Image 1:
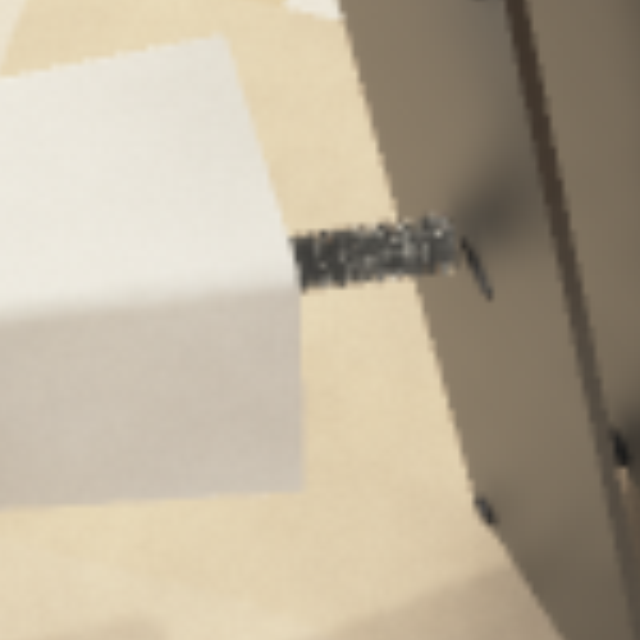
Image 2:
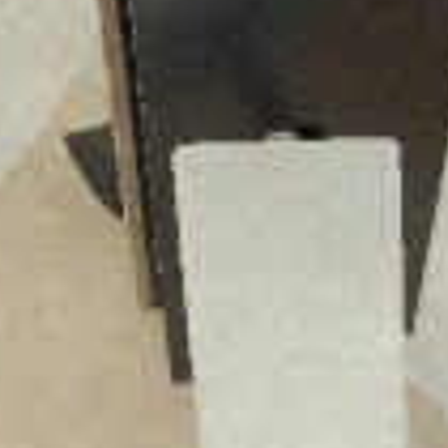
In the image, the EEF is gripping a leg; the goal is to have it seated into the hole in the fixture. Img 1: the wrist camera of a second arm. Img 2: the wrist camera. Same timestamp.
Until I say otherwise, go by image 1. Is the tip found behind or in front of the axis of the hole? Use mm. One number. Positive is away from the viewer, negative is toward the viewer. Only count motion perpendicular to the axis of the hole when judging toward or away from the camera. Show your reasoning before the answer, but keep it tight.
Image 1: tip at (449, 243), hole at (477, 270)
Image 2: tip at (281, 144), hole at (306, 136)
Let g be the gap along the axis, d the offset away from image 1's camera, and s the offset downward in image 1
s ≈ -3.3 mm
In image 1 it looks 1.3 mm out along the axis: 0.98 g + 0.18 d = 1.3
In image 2 it looks -4.0 mm across the axis (right is positive): -0.79 d + 0.61 s = -4.0
Solving: g = 0.9 mm, d = 2.5 mm
Final answer: +2.5
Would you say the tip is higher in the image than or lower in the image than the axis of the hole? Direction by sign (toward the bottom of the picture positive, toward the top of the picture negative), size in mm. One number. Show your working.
Tip at (449, 243), hole at (477, 270)
Gap along the axis ≈ 0.9 mm
Pushed straight in, it lands at (457, 240)
Its miss has a component of 35.5 px toward the top of the picture
Scale that way ≈ 10.62 px/mm
Offset = 35.5 / 10.62 = 3.3 mm
Final answer: -3.3
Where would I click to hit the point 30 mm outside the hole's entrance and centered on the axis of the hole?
(191, 399)
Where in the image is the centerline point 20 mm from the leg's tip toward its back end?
(242, 270)
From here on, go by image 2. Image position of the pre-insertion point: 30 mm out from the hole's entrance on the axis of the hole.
(357, 294)
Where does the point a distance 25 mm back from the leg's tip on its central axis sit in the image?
(289, 258)
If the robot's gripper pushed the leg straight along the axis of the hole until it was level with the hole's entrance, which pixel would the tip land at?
(280, 140)
